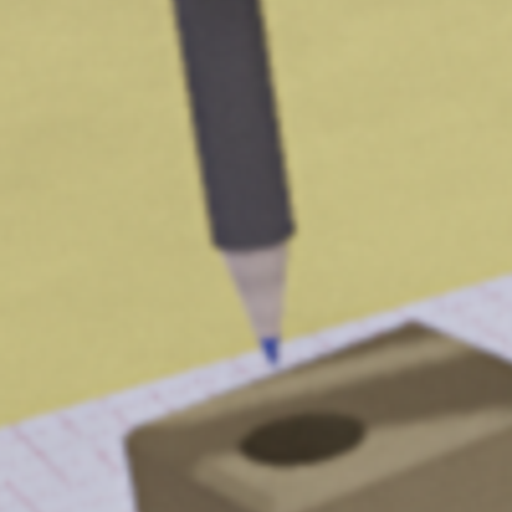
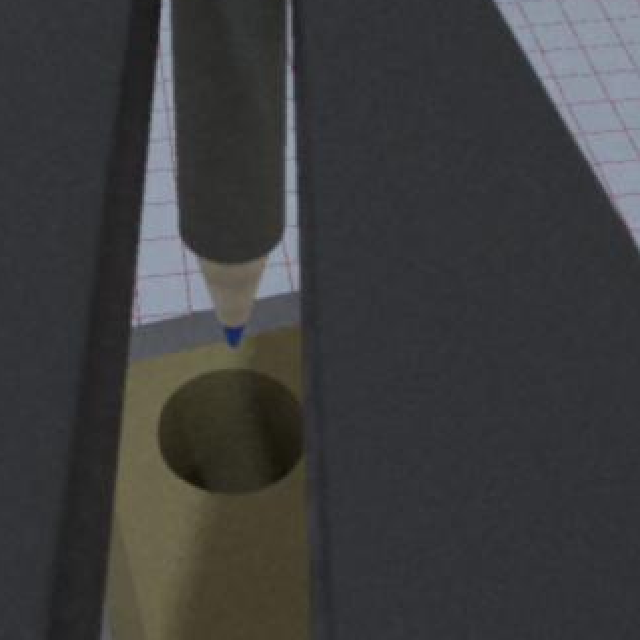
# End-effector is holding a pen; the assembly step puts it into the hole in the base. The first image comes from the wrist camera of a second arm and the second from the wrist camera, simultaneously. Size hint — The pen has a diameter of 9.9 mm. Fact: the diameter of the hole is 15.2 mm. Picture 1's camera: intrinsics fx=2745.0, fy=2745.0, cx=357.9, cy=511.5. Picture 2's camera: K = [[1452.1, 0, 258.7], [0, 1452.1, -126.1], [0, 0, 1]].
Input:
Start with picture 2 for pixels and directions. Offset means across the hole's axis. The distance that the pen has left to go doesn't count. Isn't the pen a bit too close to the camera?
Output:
No
